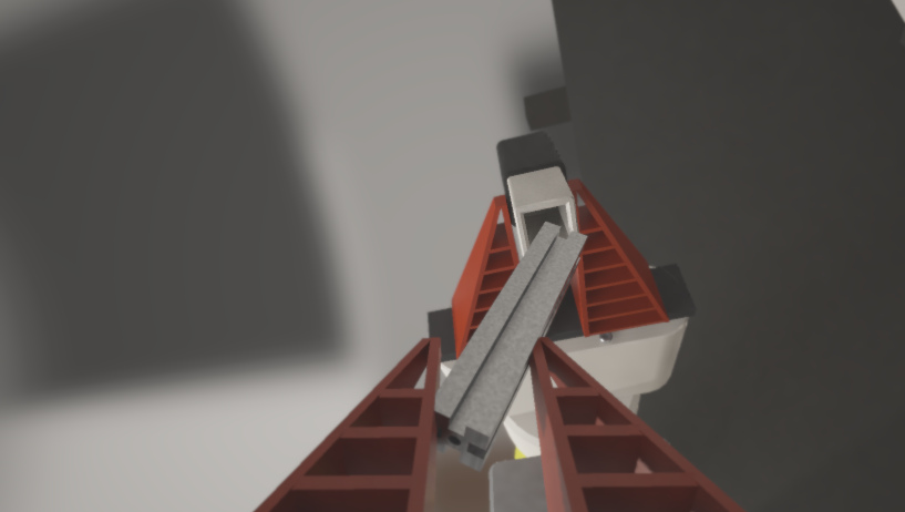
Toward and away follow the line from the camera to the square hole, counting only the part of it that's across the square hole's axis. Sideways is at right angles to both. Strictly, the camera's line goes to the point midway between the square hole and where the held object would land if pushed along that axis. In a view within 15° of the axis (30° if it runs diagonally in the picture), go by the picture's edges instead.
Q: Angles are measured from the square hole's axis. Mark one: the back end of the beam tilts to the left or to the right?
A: left
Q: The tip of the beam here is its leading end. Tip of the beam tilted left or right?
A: Right
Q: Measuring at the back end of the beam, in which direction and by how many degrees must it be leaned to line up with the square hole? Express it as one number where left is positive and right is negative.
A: -26°
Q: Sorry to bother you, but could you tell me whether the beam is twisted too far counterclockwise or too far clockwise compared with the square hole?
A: Clockwise
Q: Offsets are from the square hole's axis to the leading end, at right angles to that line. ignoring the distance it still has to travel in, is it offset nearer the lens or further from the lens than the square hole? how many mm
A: further from the lens, 1 mm
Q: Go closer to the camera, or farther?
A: Closer.
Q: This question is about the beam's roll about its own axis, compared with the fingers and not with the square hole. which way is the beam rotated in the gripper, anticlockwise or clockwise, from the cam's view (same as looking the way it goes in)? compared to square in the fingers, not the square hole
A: clockwise
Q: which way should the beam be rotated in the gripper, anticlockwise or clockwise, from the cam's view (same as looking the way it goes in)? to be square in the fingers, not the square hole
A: anticlockwise
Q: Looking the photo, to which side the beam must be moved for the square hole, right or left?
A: Left
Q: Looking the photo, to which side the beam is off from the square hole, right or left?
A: Right
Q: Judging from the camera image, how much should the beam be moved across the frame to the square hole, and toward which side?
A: 2 mm toward the left
